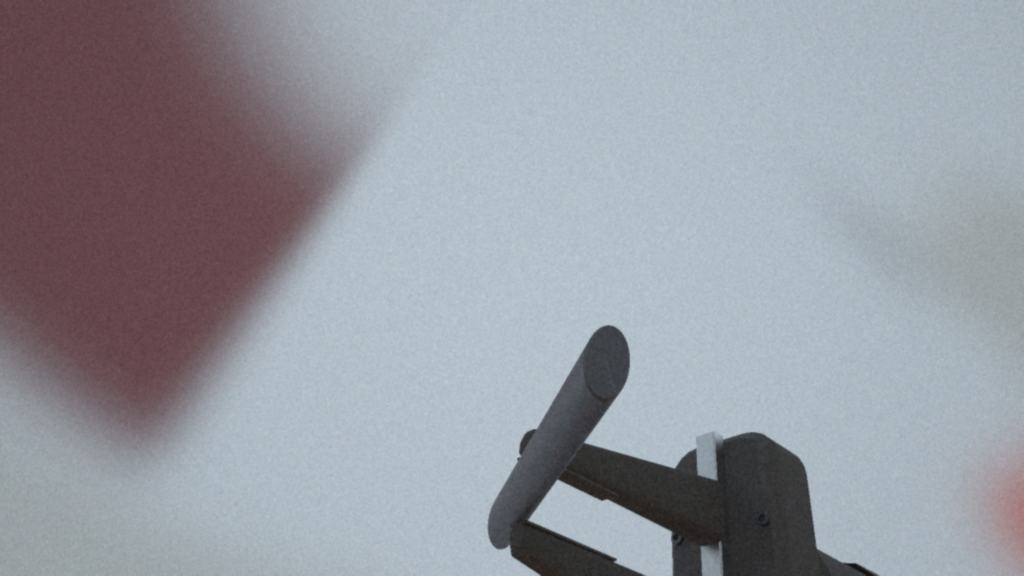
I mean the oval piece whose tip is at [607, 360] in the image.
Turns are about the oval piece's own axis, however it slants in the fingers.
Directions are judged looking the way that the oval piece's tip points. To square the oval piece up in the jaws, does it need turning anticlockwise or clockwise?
Clockwise

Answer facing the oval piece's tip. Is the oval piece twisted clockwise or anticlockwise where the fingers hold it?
Clockwise

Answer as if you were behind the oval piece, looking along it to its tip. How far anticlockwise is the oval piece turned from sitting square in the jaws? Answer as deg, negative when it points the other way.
7
